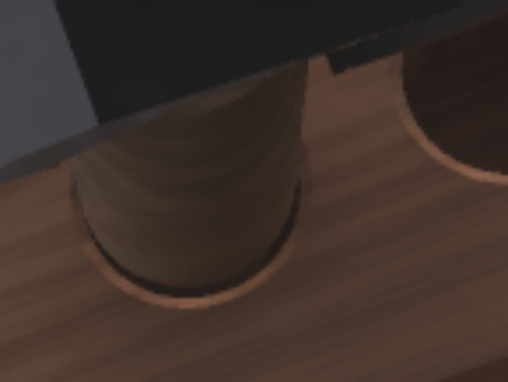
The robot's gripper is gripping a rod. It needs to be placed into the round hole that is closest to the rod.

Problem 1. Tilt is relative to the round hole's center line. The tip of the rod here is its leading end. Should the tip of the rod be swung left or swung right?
It should be swung right.
